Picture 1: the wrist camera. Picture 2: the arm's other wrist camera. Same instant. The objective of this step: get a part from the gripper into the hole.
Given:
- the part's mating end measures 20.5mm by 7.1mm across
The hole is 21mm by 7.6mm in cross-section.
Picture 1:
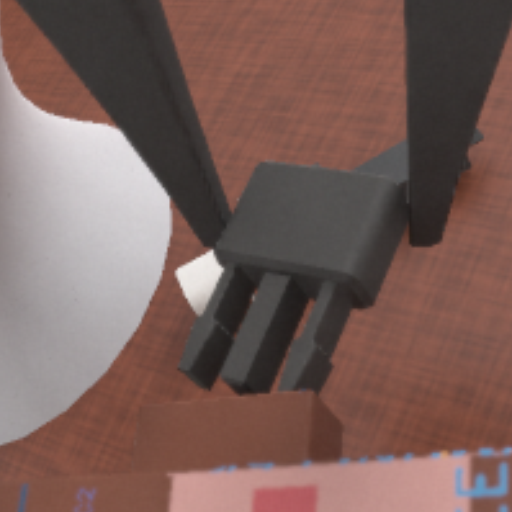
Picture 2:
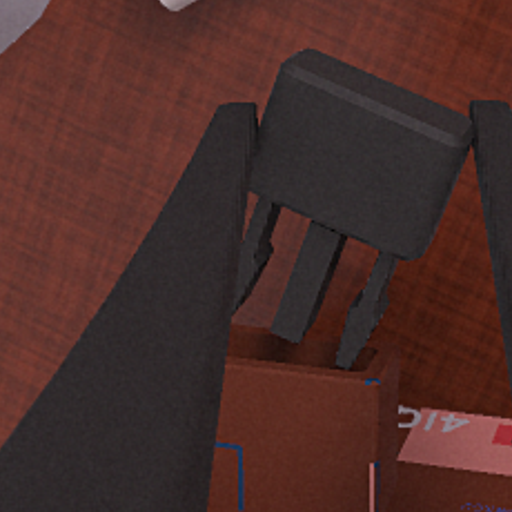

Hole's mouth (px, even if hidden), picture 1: x=240, y=414
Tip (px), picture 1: x=241, y=392
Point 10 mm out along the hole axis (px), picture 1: x=247, y=347
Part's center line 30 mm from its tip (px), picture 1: x=323, y=208
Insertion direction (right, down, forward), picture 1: [-0.02, 0.93, -0.36]
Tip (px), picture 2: x=291, y=328
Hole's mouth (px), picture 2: x=293, y=350
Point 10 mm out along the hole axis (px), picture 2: x=293, y=279
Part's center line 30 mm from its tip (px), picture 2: x=369, y=124
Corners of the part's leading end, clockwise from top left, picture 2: x=236, y=288, x=364, y=346, x=349, y=370, x=217, y=309
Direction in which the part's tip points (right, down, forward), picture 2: [-0.34, 0.86, 0.37]
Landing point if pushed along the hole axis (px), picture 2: x=291, y=351
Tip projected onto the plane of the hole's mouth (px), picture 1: x=239, y=413
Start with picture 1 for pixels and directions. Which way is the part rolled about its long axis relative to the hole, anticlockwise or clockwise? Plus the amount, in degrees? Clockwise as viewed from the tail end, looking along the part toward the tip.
Clockwise, 1°
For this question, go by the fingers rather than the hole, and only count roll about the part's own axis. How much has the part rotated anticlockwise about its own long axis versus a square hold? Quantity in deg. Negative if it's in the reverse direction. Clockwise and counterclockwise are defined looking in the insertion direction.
-17
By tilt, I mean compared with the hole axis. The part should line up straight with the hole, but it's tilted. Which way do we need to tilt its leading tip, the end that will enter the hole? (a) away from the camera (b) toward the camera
b
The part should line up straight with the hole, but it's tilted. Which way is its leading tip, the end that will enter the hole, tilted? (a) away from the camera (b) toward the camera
a
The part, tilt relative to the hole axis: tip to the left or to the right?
Left
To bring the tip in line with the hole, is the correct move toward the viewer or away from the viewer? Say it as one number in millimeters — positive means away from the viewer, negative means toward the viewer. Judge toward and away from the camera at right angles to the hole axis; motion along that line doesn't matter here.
0.1
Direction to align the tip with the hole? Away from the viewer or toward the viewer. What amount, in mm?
Away, 0.1 mm
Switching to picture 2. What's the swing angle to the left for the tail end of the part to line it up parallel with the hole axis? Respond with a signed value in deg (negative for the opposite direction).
18
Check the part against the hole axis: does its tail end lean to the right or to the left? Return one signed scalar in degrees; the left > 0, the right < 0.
-18
